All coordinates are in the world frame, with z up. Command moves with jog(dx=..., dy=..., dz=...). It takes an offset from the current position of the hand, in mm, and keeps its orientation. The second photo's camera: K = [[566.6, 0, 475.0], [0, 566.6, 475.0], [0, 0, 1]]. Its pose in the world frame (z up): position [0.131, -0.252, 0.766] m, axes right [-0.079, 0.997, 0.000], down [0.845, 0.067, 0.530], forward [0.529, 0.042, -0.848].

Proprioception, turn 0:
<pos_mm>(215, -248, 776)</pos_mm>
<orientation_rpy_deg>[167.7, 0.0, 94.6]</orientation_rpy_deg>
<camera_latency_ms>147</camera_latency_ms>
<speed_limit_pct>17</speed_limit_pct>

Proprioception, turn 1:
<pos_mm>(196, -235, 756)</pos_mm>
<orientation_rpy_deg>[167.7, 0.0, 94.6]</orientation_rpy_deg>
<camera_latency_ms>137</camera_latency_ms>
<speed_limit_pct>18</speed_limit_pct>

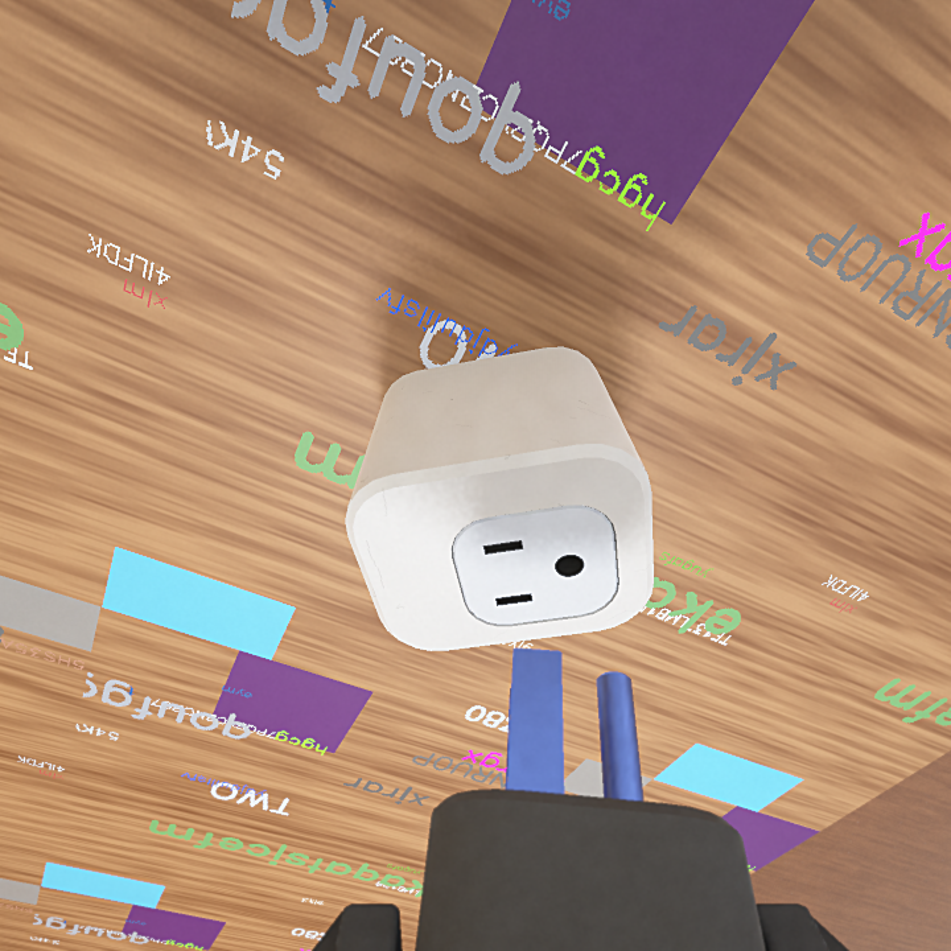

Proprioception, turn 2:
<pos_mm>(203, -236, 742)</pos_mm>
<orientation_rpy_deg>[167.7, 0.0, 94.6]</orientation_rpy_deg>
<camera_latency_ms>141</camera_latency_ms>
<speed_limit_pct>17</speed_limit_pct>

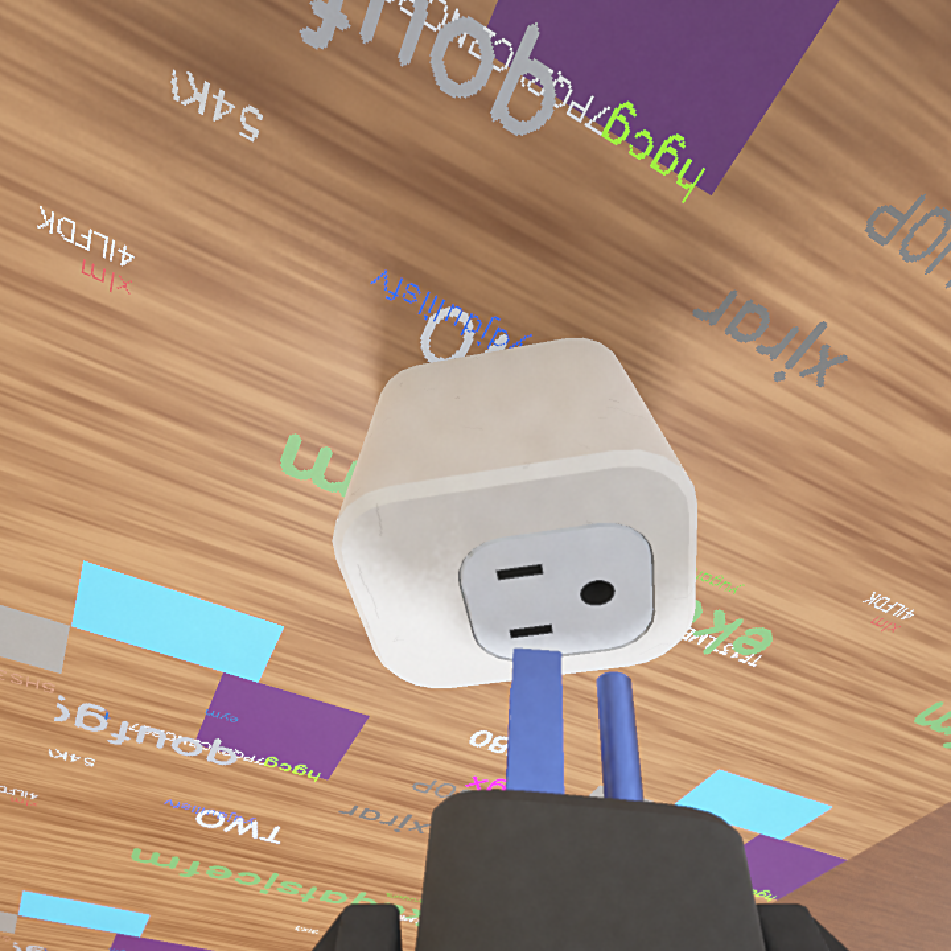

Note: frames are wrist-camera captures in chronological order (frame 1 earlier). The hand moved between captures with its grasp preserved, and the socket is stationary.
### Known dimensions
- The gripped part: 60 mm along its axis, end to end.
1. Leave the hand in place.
jog(dx=0, dy=0, dz=0)
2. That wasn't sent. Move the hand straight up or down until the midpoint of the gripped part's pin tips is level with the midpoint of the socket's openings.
jog(dx=0, dy=0, dz=-11)
